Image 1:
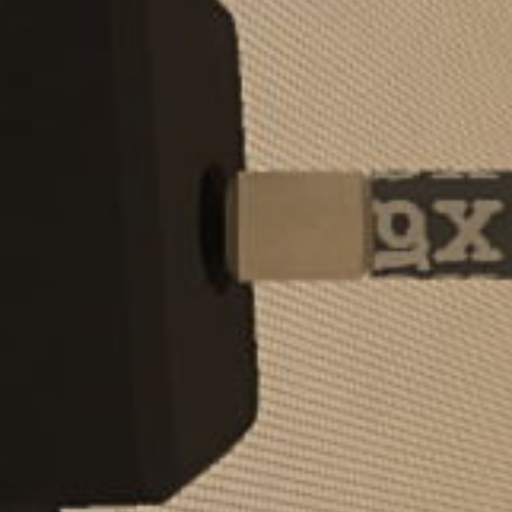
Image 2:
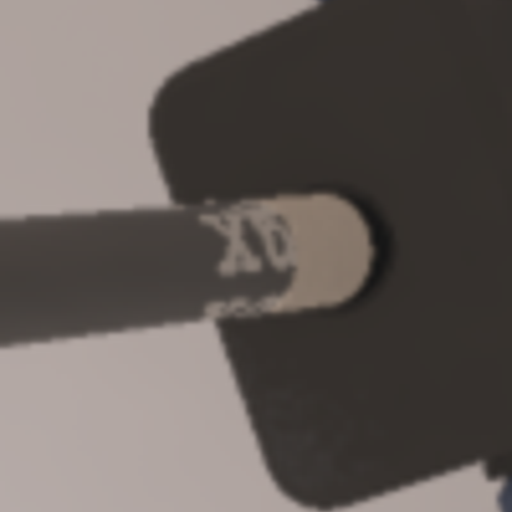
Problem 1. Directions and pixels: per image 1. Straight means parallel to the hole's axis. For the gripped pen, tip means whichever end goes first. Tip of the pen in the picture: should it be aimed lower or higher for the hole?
lower

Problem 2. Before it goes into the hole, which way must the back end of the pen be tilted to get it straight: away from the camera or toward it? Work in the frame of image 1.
The back end must be tilted 12° toward the camera.
